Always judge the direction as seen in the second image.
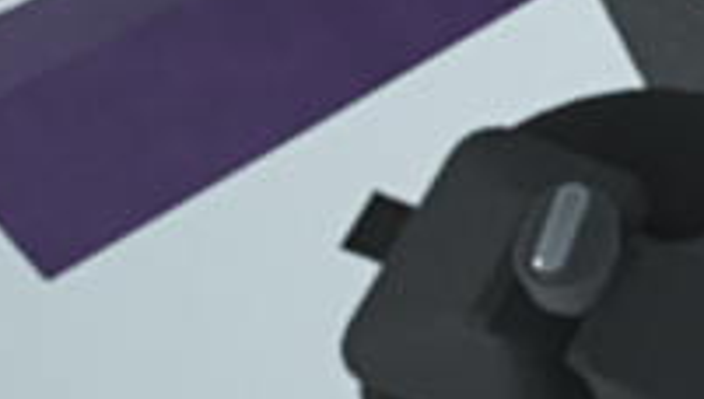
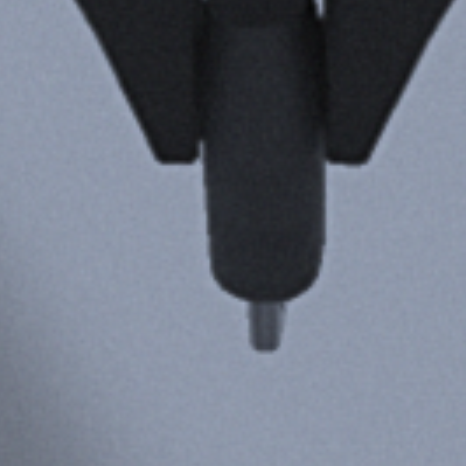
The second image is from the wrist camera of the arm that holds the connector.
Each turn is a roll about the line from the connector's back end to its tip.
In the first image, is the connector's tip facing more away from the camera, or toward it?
toward
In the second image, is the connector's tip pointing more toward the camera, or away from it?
away
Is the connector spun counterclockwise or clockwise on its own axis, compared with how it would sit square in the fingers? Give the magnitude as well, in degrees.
clockwise, 9°
